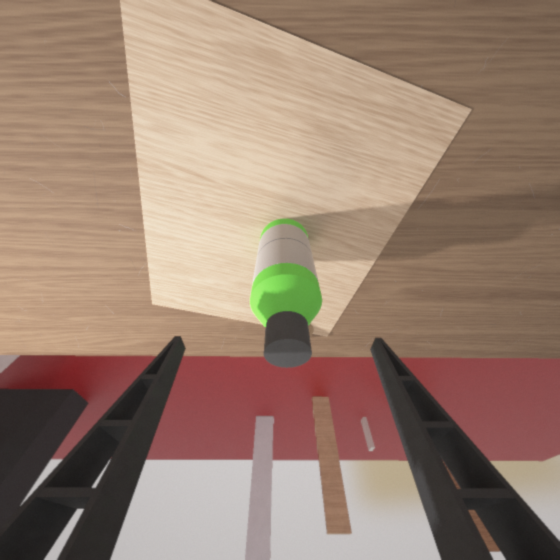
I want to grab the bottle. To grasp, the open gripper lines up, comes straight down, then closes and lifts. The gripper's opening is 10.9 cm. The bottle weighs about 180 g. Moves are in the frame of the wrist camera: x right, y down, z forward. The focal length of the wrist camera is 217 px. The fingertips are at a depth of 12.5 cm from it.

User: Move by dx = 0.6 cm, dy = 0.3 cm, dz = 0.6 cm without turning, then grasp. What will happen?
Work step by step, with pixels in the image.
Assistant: Open fingertips: (198, 344) and (378, 345)
Their height above the table: 13.5 cm
Way in: clear.
The fingers overlap it by 0.7 cm from their tips.
Width at the pads: 2.7 cm
Once gripped, the pads press on it head-on.
Weight: about 180 g
Center of mass: (285, 272), 0.1 cm horizontally from the middle of where it's gripped
The pads can hold that.
Answer: It's held firmly, and lifts cleanly.

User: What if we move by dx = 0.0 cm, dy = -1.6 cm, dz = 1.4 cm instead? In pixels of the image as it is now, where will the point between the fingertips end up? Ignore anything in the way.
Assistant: (278, 312)

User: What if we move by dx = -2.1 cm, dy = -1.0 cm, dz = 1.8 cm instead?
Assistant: (247, 320)

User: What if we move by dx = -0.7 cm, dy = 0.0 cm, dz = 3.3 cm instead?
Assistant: (268, 329)

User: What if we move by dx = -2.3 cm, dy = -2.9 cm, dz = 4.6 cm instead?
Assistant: (249, 289)
